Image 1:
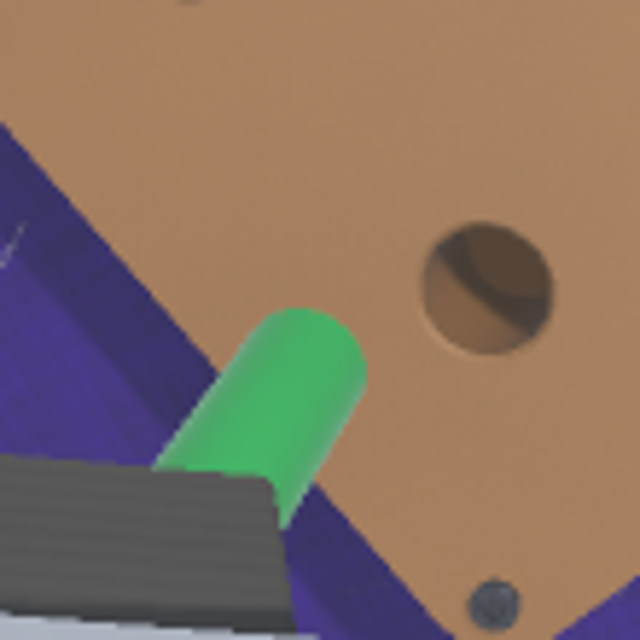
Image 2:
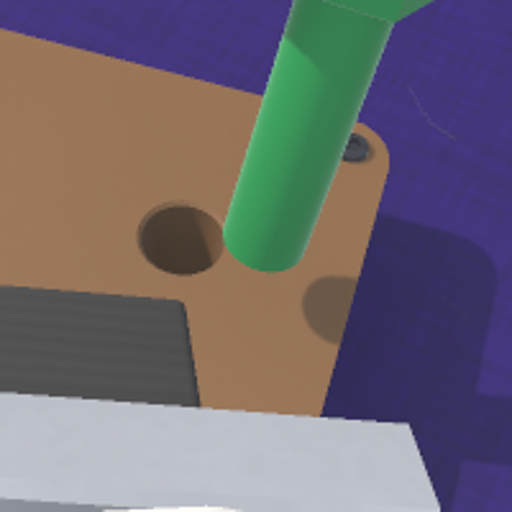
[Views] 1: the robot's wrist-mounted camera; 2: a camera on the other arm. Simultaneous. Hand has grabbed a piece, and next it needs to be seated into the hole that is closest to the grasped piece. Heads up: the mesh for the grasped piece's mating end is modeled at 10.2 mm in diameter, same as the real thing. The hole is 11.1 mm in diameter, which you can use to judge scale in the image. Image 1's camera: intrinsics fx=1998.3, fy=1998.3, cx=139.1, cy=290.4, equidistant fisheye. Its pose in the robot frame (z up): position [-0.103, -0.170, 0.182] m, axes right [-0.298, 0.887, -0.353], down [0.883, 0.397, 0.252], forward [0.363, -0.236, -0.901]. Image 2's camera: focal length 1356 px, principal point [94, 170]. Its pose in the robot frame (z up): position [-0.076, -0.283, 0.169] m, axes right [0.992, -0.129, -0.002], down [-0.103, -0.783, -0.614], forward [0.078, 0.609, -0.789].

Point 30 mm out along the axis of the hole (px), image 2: [196, 86]
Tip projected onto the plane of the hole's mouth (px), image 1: [345, 324]

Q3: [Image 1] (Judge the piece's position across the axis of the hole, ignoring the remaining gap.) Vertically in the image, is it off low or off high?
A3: Low

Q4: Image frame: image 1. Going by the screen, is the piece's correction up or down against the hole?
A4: The correction is up on the screen.
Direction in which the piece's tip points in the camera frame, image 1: [0.35, -0.39, 0.86]

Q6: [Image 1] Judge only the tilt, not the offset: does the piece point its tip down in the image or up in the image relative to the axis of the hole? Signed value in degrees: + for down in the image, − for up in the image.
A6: -8

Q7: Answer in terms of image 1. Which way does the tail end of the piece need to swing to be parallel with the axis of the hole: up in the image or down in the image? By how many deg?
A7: 8° up
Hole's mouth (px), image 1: [484, 293]
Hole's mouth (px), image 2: [182, 237]
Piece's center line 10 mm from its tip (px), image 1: [268, 422]
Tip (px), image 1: [304, 366]
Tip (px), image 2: [264, 238]
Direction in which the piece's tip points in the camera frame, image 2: [-0.12, 0.66, 0.74]
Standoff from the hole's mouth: 12 mm
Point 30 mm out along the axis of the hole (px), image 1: [400, 402]
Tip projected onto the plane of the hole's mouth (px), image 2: [254, 294]

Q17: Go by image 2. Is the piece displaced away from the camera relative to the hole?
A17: No

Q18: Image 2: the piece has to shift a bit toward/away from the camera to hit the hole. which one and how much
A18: away, 7 mm
